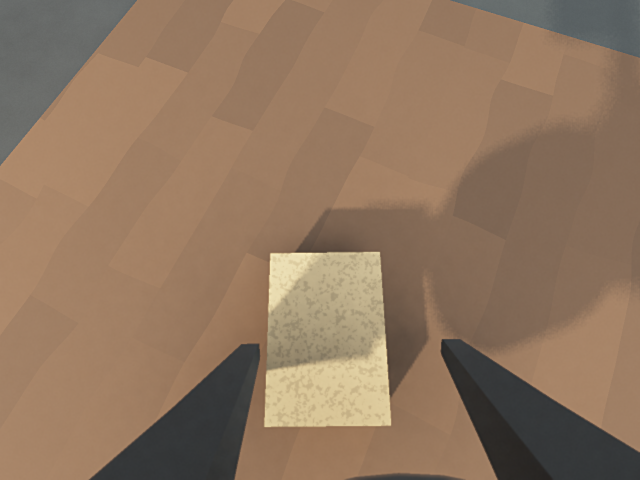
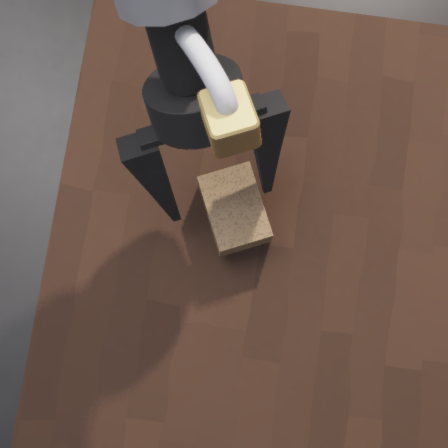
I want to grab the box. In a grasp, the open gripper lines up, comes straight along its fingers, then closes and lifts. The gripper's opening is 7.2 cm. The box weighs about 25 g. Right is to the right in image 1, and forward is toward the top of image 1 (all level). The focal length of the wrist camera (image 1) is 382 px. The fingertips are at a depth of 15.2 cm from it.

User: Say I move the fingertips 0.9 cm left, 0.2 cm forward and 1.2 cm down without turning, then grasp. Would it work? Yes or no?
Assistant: Yes

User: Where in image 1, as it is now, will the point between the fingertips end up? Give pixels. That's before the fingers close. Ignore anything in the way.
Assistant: [326, 345]

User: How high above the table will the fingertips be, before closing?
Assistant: 1.7 cm
